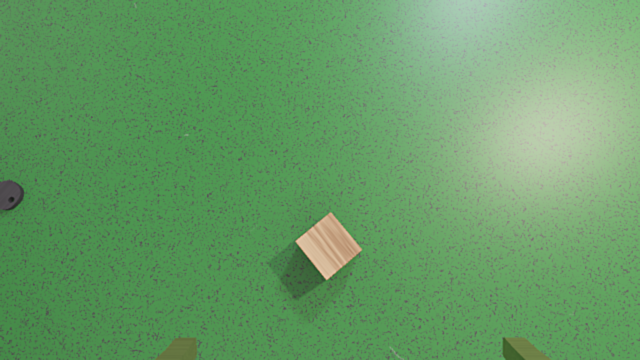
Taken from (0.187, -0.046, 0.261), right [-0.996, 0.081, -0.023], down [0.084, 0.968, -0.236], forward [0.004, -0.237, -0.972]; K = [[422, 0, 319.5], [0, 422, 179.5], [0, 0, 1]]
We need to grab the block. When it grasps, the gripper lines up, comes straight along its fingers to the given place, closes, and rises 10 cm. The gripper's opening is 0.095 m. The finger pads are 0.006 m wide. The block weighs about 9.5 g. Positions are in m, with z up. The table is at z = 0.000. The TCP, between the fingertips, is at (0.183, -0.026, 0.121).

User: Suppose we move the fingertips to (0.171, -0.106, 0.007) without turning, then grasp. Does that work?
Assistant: No.

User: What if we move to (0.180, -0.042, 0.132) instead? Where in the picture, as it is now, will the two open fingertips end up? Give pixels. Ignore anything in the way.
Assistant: (194, 293) and (516, 292)

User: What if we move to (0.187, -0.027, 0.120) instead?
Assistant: (186, 342) and (488, 342)

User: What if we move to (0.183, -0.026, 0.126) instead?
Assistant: (192, 347) and (508, 347)
